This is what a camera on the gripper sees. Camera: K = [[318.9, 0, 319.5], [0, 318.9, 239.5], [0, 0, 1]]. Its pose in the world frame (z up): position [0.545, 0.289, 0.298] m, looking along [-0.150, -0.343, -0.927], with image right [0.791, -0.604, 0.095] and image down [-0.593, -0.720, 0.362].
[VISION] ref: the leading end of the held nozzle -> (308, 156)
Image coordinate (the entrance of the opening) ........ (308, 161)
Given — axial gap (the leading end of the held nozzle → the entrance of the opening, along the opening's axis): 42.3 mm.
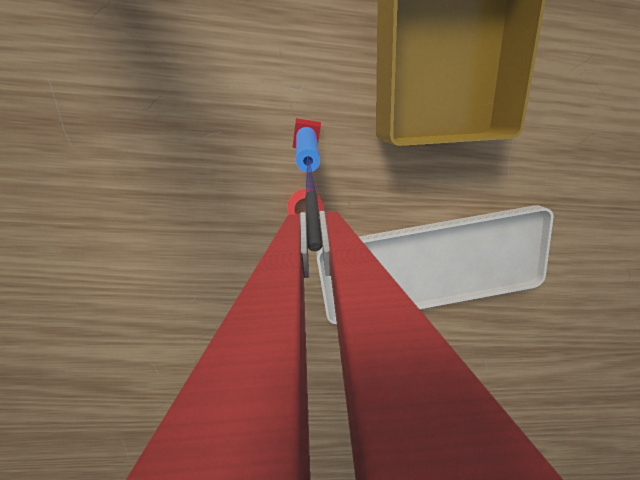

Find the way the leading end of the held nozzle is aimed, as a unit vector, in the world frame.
[0.17, 0.16, -0.97]
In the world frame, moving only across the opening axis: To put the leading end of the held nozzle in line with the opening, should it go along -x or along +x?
-x
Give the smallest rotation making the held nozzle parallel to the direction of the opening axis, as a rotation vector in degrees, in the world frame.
[0, 0, 0]
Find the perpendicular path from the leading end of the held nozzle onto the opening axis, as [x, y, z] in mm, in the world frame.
[-10.1, -15.2, -4.3]
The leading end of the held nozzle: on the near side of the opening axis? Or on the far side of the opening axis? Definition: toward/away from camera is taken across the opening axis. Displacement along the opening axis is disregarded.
near side
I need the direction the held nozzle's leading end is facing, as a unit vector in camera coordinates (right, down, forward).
[-0.06, -0.57, 0.82]
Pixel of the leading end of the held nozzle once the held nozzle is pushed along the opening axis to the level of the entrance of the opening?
(306, 135)
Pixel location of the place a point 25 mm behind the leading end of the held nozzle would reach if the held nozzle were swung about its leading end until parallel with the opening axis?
(309, 173)
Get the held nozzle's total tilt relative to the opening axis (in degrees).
0
